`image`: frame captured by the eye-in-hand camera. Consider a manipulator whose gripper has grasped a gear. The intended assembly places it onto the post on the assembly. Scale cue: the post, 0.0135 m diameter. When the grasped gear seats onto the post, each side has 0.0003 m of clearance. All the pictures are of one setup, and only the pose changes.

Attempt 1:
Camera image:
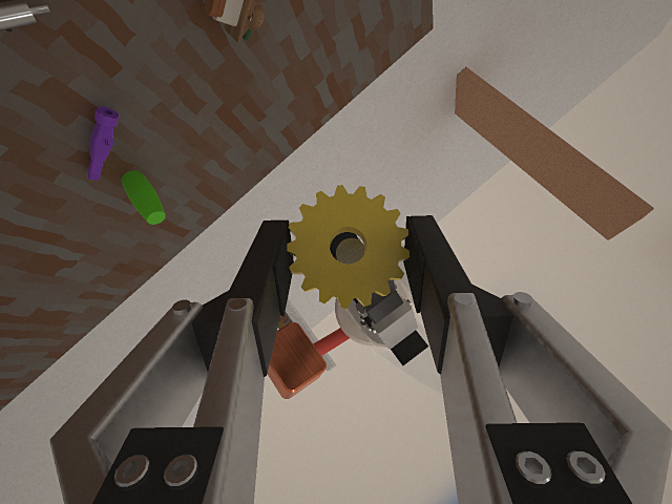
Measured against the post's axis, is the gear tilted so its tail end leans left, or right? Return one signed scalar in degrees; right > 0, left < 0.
+2
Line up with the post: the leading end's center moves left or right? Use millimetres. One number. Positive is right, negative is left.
+1.7
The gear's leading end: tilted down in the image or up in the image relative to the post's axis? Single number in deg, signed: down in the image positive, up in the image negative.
0
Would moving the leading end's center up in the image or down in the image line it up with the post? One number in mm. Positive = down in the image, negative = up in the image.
-0.1
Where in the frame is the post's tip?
(351, 253)
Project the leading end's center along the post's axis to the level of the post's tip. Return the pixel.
(347, 253)
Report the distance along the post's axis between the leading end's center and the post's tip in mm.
Hard to tell when looking along the axis: about 7 to 24 mm. A look from the side would help.

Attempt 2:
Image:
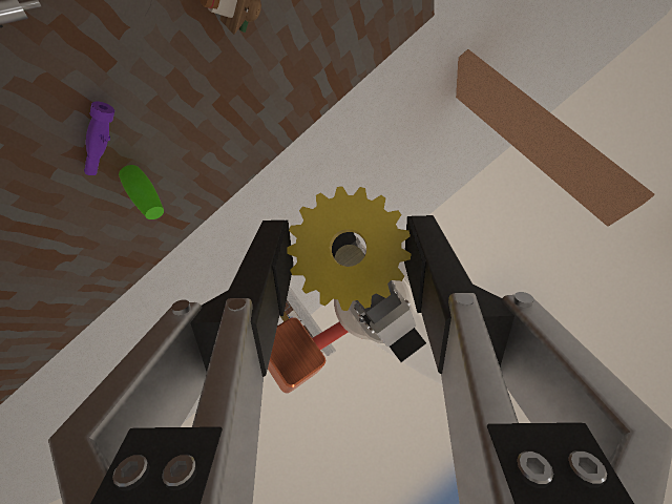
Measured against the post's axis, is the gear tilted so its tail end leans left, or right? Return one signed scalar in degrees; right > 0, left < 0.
-2
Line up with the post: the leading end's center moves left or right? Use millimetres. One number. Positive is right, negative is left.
+0.3
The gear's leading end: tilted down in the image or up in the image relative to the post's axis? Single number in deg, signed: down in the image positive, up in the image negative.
-3
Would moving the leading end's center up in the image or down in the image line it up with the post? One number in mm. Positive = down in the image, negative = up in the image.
+3.2
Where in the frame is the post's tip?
(349, 259)
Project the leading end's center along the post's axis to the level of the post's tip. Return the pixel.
(349, 252)
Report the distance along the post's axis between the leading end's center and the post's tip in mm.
Hard to tell when looking along the axis: about 8 to 25 mm. A look from the side would help.

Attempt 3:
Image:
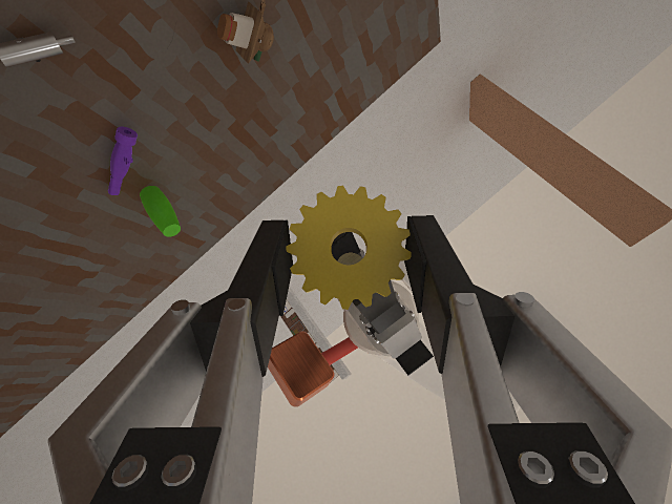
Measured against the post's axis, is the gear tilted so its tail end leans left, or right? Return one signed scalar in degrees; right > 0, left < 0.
+2
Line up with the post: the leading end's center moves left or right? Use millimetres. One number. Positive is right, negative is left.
-0.1
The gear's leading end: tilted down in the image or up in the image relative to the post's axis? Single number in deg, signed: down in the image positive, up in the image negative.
-3
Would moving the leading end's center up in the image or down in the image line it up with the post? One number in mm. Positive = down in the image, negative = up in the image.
+4.7
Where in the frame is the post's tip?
(350, 267)
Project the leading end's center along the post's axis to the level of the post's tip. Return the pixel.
(350, 256)
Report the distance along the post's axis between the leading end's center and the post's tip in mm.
Hard to tell when looking along the axis: about 15 to 33 mm. A look from the side would help.

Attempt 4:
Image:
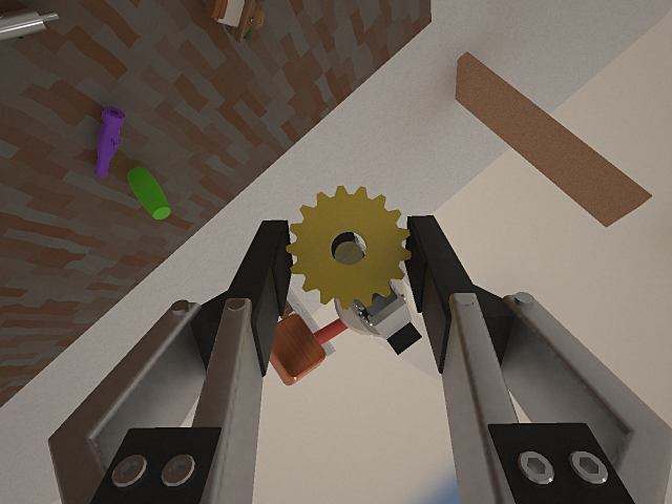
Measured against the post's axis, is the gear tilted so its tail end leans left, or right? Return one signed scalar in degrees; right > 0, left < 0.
0
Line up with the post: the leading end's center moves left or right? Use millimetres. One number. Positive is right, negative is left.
0.0
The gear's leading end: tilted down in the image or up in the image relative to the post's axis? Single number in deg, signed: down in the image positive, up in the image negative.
0
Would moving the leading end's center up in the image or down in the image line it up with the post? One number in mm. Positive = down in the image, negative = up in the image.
0.0
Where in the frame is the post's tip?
(348, 255)
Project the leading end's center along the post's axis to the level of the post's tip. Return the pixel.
(348, 255)
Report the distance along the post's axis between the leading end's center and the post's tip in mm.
Hard to tell when looking along the axis: about 21 to 39 mm. A look from the side would help.

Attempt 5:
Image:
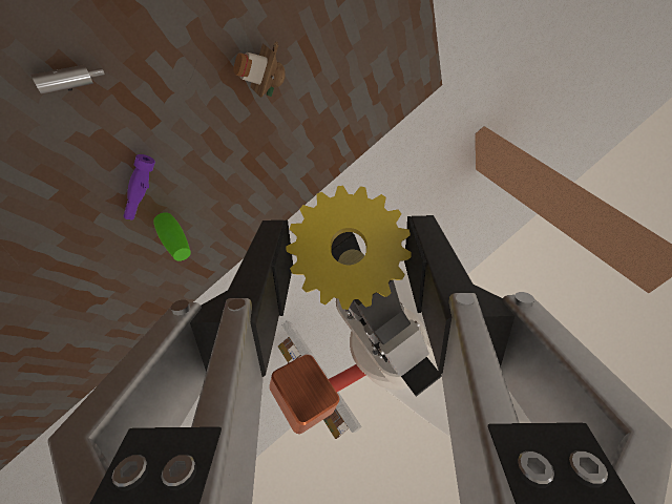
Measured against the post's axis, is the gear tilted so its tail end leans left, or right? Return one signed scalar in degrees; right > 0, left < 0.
+1
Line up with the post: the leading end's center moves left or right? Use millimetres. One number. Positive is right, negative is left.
+0.2
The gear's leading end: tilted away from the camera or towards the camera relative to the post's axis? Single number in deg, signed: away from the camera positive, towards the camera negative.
+12
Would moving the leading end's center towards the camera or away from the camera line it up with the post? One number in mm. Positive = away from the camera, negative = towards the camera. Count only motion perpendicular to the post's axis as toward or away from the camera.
+0.1
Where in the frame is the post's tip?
(352, 263)
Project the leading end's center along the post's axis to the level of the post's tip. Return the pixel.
(352, 263)
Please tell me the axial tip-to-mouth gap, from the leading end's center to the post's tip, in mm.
23.1 mm

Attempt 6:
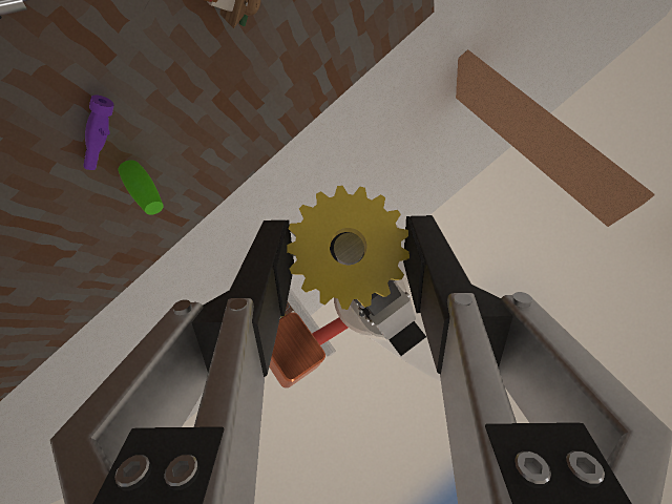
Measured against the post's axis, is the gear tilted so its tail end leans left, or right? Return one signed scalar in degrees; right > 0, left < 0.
+2
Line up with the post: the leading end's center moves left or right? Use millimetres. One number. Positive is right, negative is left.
+0.8
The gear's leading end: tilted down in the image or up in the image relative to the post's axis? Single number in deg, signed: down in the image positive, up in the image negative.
0
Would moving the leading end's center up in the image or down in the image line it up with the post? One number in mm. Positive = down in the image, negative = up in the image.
-1.9
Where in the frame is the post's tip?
(349, 247)
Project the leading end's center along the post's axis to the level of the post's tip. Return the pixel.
(347, 252)
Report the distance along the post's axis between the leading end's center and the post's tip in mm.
Hard to tell when looking along the axis: about 6 to 24 mm. A look from the side would help.

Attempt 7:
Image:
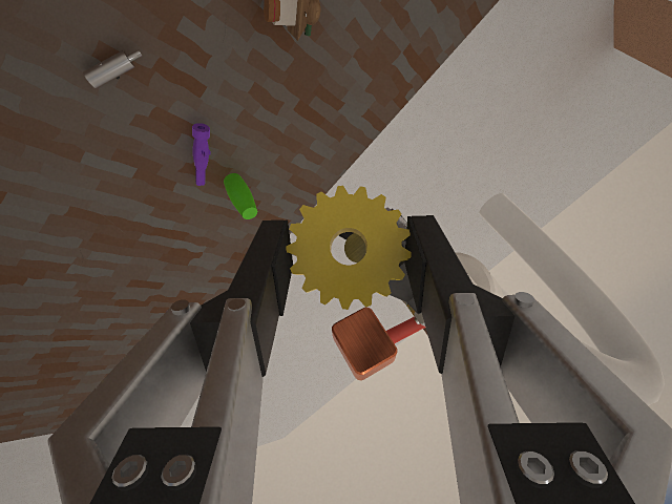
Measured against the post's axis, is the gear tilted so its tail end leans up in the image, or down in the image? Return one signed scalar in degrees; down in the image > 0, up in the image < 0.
-6
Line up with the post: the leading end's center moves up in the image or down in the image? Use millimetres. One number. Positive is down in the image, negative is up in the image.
-1.6
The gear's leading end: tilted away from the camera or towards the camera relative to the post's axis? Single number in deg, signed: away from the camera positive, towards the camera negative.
+20
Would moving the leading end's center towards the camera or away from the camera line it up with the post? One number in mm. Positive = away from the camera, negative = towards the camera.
+0.8
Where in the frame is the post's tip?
(358, 247)
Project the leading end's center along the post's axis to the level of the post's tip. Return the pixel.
(359, 251)
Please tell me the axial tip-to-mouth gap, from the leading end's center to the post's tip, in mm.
13.5 mm

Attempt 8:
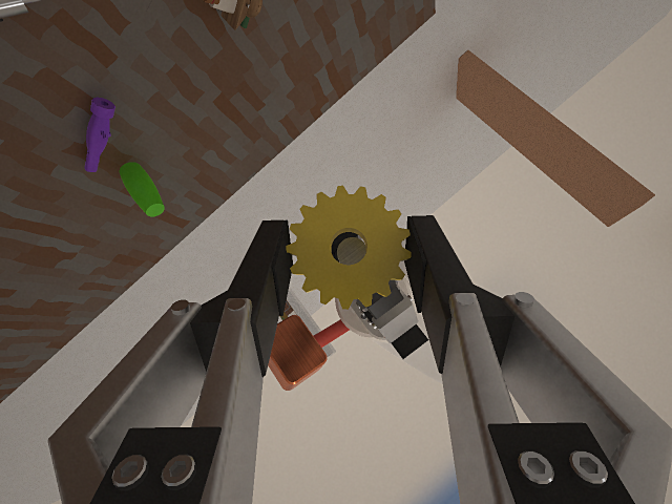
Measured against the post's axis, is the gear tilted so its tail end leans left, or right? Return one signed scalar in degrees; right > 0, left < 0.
0
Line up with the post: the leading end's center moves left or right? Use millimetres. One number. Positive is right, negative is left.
+1.6
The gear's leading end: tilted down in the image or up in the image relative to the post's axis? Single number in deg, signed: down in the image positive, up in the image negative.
0
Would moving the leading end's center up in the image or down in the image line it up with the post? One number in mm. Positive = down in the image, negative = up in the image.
+0.2
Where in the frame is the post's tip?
(352, 252)
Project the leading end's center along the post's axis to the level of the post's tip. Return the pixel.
(348, 252)
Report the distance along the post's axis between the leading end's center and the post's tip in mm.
Hard to tell when looking along the axis: about 6 to 23 mm. A look from the side would help.
